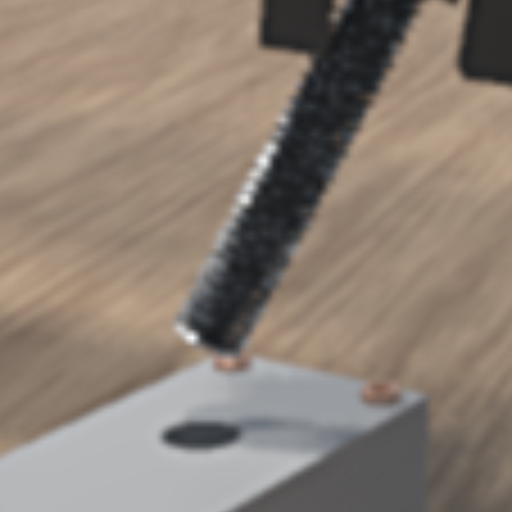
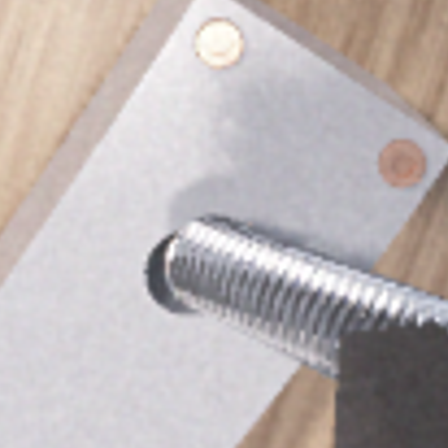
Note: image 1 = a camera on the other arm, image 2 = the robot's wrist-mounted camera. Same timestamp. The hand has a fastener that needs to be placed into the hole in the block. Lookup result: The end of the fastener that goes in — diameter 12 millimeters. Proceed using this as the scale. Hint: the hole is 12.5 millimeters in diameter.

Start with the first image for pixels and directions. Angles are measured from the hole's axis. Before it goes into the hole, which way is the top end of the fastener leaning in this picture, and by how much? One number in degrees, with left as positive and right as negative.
-29.0°

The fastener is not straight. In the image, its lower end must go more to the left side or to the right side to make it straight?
right

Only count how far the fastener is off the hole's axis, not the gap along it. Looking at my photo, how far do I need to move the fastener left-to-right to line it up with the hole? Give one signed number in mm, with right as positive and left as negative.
-1.4 mm

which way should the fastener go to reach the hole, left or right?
left

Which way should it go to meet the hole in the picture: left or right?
Left

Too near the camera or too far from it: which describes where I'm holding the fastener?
Too far from it.
